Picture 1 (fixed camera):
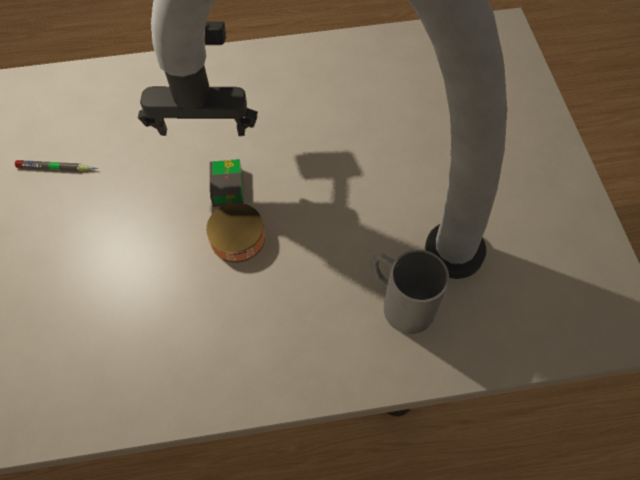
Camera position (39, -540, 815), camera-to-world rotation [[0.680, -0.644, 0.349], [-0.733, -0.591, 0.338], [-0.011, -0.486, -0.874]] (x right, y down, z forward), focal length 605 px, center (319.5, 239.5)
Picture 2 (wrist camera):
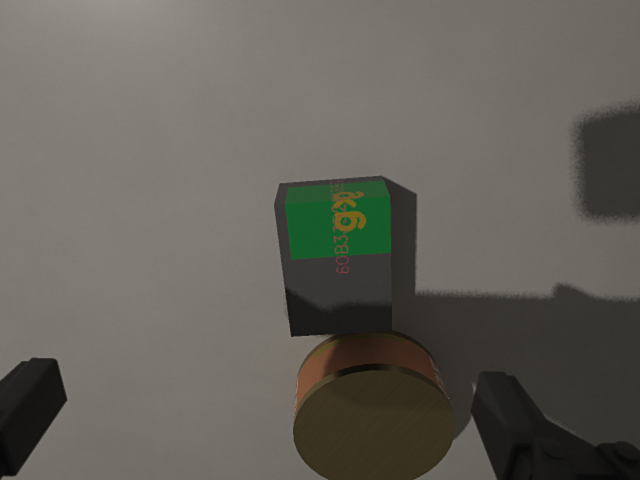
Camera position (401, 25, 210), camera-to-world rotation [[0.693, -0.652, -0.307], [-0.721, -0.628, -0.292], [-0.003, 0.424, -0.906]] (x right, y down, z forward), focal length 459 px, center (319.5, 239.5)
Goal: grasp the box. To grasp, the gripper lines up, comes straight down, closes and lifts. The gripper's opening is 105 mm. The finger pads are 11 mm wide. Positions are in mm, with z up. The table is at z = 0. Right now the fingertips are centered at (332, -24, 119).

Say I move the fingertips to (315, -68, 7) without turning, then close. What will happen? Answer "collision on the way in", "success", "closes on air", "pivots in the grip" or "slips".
success

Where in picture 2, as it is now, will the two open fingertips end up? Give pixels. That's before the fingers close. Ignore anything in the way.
(233, 291) and (435, 297)

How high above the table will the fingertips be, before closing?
7 mm

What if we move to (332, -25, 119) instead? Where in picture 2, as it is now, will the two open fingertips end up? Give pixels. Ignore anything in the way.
(67, 381) and (476, 393)

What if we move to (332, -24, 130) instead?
(40, 411) and (487, 424)

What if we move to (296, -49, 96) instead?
(109, 430) and (416, 438)

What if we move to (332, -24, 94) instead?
(106, 320) and (448, 330)
